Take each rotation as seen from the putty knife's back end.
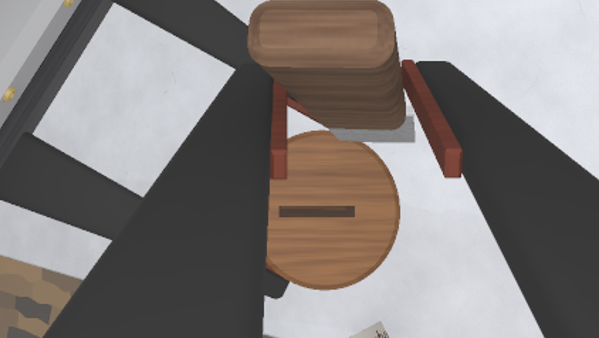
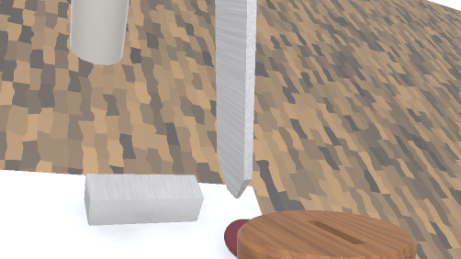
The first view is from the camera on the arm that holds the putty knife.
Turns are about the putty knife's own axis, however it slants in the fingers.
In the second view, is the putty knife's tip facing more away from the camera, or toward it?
away
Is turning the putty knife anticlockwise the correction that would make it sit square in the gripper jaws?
yes
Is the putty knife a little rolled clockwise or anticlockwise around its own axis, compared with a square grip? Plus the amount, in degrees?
3.5° clockwise
